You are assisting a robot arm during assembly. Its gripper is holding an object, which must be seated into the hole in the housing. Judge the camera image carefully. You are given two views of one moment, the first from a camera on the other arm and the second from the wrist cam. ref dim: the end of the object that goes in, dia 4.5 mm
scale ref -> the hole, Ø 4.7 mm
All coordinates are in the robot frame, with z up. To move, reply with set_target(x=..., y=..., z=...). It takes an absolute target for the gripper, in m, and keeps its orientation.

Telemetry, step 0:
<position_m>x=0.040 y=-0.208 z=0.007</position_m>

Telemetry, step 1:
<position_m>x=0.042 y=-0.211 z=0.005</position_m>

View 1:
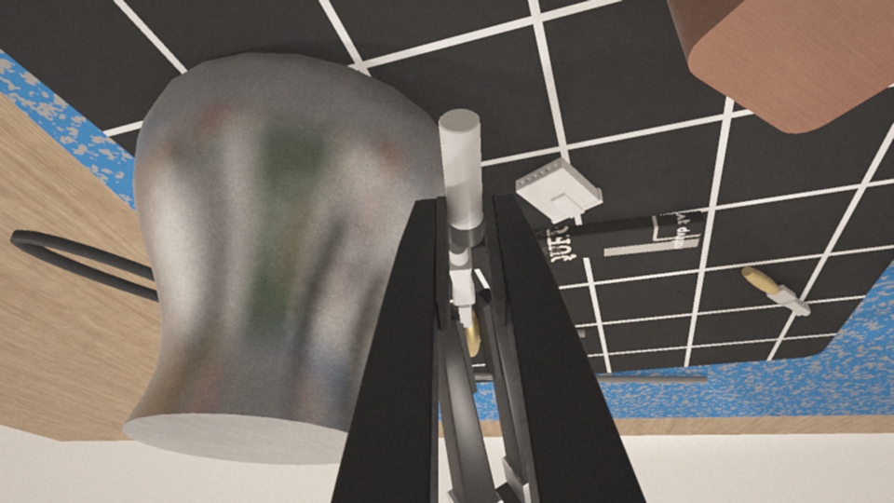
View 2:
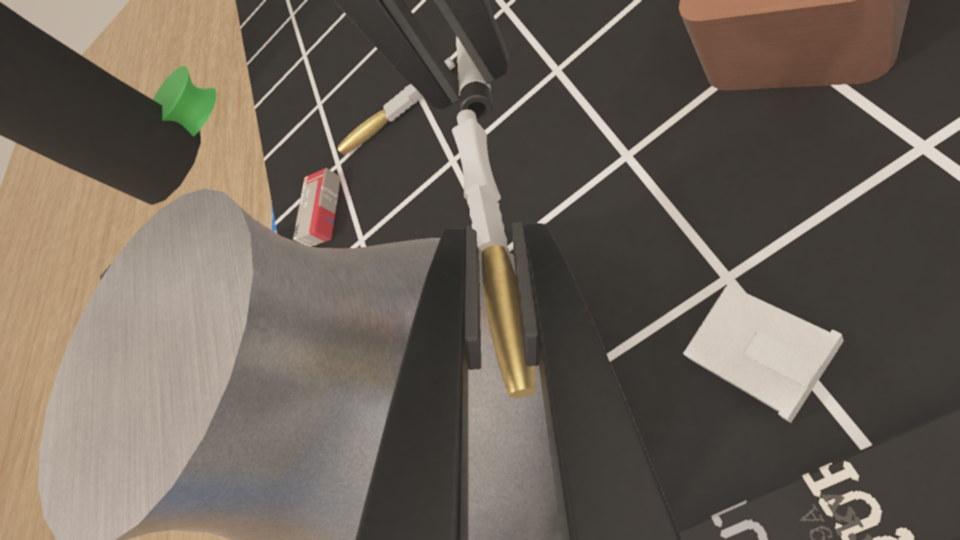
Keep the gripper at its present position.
set_target(x=0.042, y=-0.211, z=0.005)
